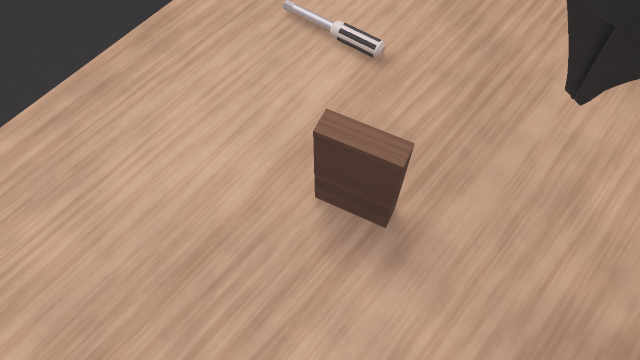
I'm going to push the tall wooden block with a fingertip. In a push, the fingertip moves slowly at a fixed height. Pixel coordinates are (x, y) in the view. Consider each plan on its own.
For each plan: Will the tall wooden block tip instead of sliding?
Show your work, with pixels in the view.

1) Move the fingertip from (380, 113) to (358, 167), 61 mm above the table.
Center of mass: (358, 173)
The push is 61 mm up, and the edge of the base is 9 mm past the center of mass.
Tipping takes table friction over about 0.1, and most tables have more.
Answer: Yes.

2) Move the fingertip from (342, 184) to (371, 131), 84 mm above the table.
Center of mass: (358, 173)
The push is 84 mm up, and the edge of the base is 9 mm past the center of mass.
Tipping takes table friction over about 0.1, and most tables have more.
Answer: Yes.
